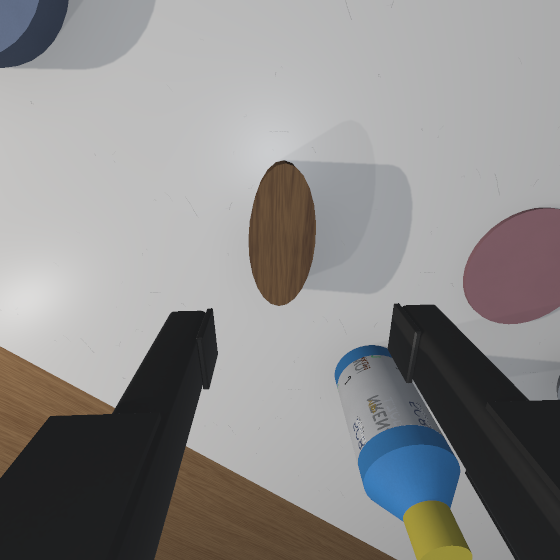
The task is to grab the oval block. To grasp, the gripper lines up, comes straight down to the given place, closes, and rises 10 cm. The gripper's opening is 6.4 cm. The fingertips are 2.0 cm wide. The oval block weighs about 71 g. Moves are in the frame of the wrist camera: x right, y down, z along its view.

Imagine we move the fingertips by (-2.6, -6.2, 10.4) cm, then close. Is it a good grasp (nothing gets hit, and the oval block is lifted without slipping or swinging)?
No.
